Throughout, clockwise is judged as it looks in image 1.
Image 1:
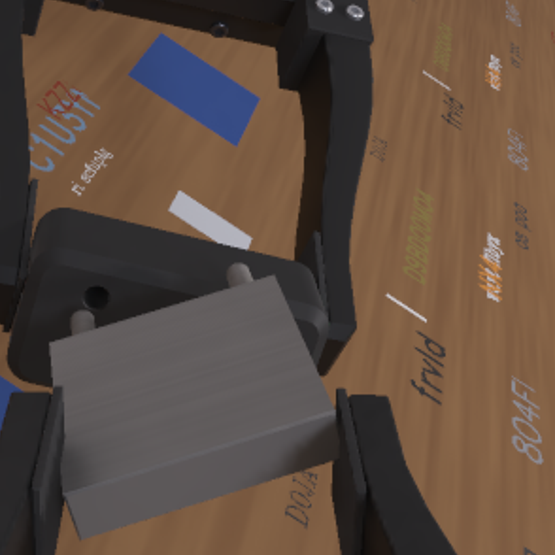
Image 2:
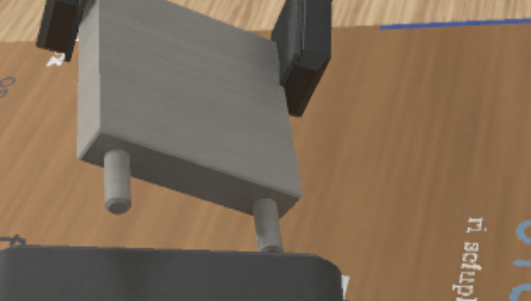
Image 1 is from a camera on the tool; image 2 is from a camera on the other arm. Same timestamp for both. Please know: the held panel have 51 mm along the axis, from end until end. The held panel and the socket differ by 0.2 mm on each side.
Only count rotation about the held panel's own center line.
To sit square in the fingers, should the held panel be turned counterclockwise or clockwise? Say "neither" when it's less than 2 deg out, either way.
clockwise
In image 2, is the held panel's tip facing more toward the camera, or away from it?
toward
